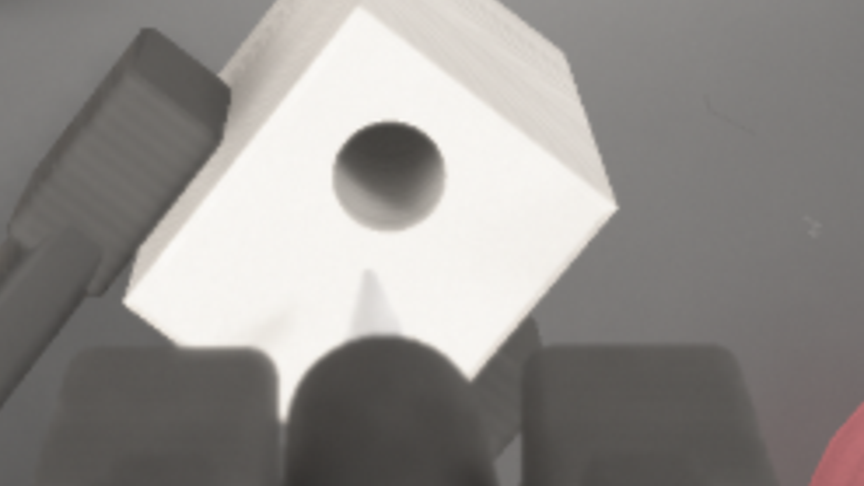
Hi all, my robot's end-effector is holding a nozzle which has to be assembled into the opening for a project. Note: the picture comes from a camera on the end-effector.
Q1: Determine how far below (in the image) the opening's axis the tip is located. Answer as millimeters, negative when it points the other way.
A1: 4.4
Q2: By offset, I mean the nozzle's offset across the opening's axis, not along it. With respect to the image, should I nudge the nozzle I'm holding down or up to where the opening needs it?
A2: up
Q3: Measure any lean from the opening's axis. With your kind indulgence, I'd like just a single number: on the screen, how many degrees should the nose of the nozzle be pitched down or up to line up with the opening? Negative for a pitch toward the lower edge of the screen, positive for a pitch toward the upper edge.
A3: +5°
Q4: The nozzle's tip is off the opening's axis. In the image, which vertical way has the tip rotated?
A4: Down
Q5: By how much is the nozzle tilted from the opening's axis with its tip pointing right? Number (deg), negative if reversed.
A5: -1
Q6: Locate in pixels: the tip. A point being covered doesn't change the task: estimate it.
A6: (369, 278)
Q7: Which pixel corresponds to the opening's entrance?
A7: (389, 177)
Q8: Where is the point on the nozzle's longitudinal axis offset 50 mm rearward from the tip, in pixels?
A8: (386, 461)
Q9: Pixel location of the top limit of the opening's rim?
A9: (390, 120)
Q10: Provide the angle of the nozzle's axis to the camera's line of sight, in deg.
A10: 11 degrees
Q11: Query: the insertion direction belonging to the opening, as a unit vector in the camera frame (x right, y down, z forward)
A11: [0.06, -0.34, 0.94]
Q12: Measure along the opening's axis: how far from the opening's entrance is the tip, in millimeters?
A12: Unclear when looking along the axis: about 6 to 27 mm. A side view would help.
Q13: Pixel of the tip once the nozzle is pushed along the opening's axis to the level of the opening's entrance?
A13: (368, 234)
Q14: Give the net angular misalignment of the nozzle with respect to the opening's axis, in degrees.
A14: 5 degrees
